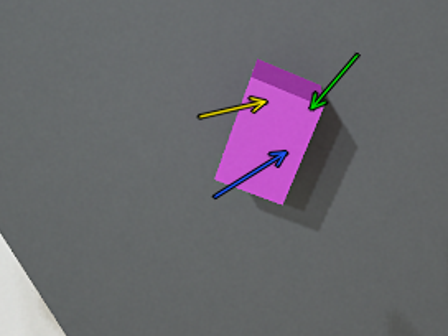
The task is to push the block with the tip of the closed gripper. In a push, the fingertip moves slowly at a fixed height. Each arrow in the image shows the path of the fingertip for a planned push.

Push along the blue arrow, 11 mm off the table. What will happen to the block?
It slides, and turns counterclockwise by about 25° (seen from above).
